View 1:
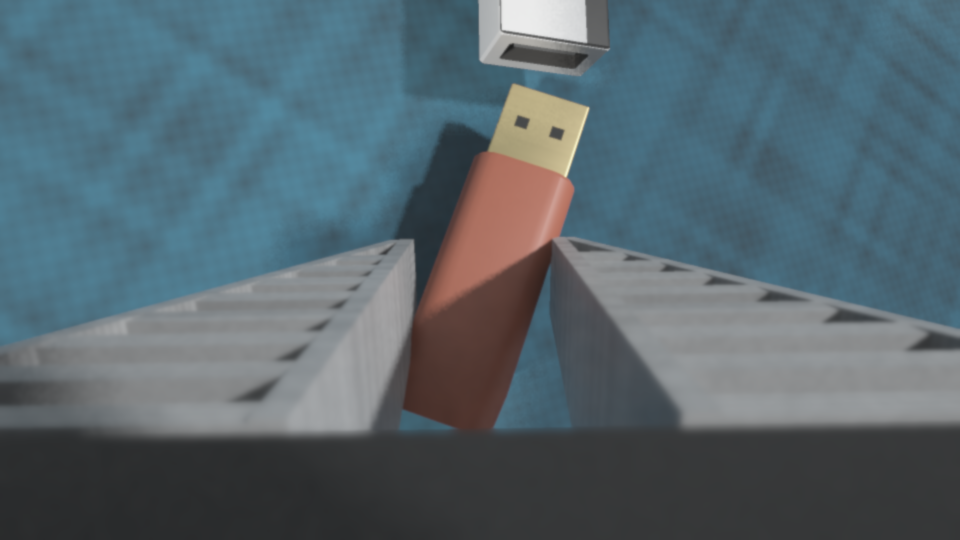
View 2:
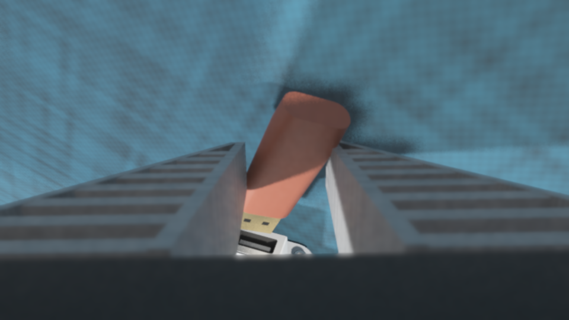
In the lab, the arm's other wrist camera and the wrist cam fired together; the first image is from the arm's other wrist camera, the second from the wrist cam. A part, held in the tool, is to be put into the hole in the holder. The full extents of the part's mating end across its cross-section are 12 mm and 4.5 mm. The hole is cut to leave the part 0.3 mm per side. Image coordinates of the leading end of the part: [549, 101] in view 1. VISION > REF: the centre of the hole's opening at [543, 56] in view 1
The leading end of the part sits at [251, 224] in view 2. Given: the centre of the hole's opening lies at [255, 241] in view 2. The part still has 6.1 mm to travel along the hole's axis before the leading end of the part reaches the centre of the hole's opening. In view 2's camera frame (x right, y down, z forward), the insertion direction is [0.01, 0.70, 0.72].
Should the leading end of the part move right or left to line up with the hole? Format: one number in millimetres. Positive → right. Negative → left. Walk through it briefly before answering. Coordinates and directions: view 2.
Leading end at [251, 224], hole at [255, 241]
Gap along the axis ≈ 6.1 mm
Pushed straight in, it lands at [253, 235]
Its miss has a component of 1.6 px left
Scale that way ≈ 3.33 px/mm
Offset = 1.6 / 3.33 = 0.5 mm
Answer: 0.5

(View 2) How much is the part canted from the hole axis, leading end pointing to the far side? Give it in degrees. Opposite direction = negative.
9

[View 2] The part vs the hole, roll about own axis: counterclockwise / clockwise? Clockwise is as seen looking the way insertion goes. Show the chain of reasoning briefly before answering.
Across its leading end, its midline runs from [231, 220] to [271, 227]
Matched to the hole, that would run from [233, 215] to [269, 232]
So it's rolled about 18° counterclockwise
Answer: counterclockwise

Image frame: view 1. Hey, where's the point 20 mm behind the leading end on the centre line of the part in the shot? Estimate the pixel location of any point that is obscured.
[507, 221]

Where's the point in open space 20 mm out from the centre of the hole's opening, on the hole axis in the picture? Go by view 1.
[548, 187]

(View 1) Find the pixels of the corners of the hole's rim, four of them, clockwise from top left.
[510, 42], [590, 54], [574, 69], [498, 58]

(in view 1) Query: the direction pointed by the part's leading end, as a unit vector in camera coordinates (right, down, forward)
[0.33, -0.92, 0.23]

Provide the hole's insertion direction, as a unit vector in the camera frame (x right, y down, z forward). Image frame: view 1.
[-0.02, -0.99, 0.15]

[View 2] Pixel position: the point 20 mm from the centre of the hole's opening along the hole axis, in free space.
[250, 201]

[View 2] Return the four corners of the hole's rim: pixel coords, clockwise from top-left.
[239, 229], [278, 240], [272, 254], [232, 243]

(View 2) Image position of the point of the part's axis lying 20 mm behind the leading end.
[272, 188]

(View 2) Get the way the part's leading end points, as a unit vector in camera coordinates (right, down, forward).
[-0.33, 0.59, 0.73]

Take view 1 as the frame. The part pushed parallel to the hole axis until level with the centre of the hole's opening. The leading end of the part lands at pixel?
[548, 63]

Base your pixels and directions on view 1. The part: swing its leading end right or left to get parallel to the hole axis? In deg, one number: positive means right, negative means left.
-19

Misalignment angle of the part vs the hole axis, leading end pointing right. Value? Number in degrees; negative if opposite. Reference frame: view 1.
19
